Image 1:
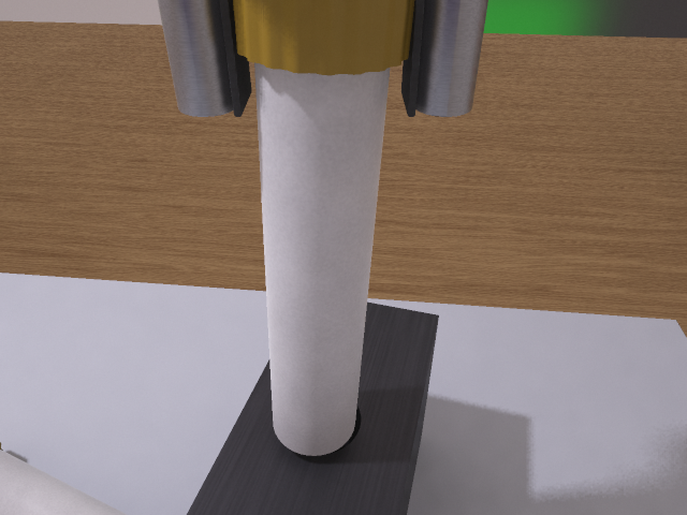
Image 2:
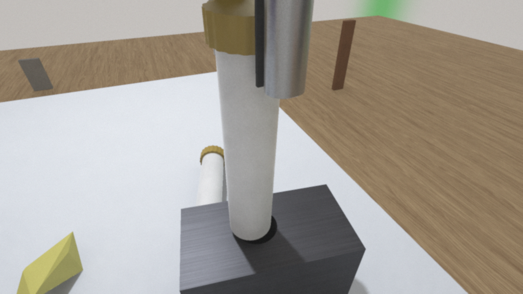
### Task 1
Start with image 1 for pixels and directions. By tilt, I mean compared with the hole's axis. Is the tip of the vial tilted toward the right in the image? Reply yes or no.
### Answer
no
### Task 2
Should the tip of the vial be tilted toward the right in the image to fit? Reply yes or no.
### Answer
yes
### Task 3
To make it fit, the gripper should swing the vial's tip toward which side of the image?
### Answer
Right
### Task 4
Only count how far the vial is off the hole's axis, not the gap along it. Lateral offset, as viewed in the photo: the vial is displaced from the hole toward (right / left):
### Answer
Left
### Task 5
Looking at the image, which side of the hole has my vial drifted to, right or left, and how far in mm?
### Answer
Left, 1.9 mm
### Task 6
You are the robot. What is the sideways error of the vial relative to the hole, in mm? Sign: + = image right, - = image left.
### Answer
-1.9 mm
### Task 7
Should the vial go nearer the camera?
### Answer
No
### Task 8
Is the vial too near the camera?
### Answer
Yes
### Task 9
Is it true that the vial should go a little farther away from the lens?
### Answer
Yes
